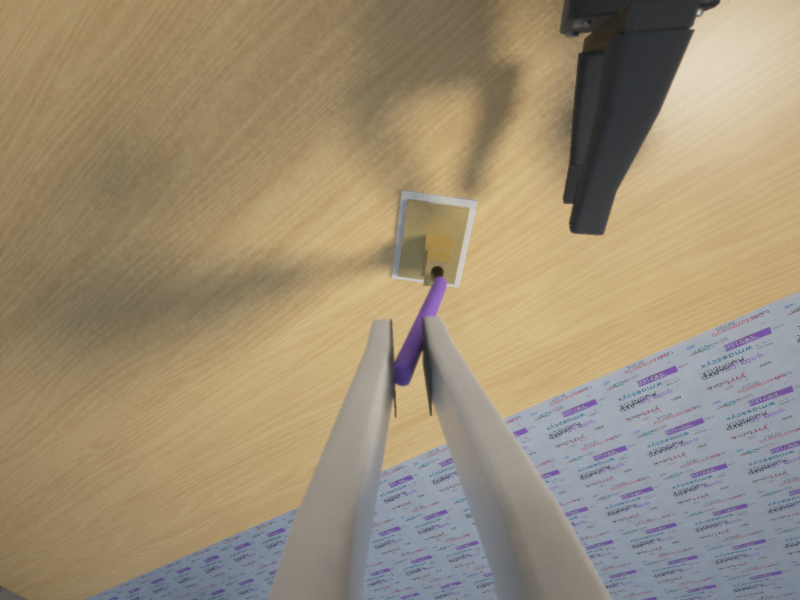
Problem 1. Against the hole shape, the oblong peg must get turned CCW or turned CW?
CW
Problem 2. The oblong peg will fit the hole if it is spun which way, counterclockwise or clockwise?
clockwise
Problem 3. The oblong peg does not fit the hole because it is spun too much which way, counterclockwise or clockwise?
counterclockwise
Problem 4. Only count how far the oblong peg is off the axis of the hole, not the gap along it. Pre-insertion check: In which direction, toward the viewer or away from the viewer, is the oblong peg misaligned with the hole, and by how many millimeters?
Away from the viewer, 1.7 mm
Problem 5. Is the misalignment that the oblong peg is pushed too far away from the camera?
Yes
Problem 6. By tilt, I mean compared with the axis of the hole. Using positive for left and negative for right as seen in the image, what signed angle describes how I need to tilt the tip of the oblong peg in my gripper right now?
10°
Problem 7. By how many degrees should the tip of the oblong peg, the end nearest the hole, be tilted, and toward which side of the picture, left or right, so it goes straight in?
10° to the left
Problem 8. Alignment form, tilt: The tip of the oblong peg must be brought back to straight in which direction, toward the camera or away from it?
The tip must be brought back 2° toward the camera.
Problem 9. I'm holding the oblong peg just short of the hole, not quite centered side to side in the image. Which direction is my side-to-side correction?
Leftward.
